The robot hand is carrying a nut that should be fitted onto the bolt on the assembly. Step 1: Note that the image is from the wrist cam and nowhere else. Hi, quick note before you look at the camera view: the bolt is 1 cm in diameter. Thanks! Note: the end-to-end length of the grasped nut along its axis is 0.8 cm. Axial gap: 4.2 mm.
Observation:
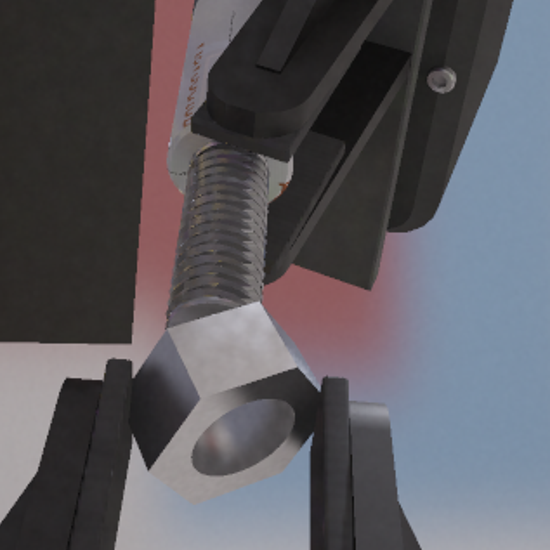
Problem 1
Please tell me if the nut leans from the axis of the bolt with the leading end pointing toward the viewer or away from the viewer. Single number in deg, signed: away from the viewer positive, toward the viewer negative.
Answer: 0

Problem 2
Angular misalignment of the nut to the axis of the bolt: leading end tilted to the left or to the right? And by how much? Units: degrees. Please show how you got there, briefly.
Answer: Leading end at (208, 367)
10 mm back along its center line: (250, 451)
If it were straight, that would be at (199, 457)
The difference has a component of 50.6 px to the right
At about 11.12 px/mm, that's 50.6 / 11.12 = 4.6 mm
Its back end leans asin(4.6 / 10) = 27° that way, so its leading end points to the left
=> left, 27 deg

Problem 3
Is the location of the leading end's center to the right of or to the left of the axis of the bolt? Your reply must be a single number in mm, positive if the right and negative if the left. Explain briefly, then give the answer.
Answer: Leading end at (208, 367), bolt at (212, 334)
Gap along the axis ≈ 4.2 mm
Pushed straight on, it lands at (212, 334)
Its miss has a component of 0.0 px to the left
Scale that way ≈ 9.92 px/mm
Offset = 0.0 / 9.92 = 0.0 mm
=> 0.0

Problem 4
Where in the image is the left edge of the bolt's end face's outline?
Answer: (165, 329)

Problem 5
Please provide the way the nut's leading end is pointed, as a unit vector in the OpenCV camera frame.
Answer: [-0.42, -0.56, 0.72]

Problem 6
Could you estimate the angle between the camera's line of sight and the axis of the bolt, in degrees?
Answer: 49 deg
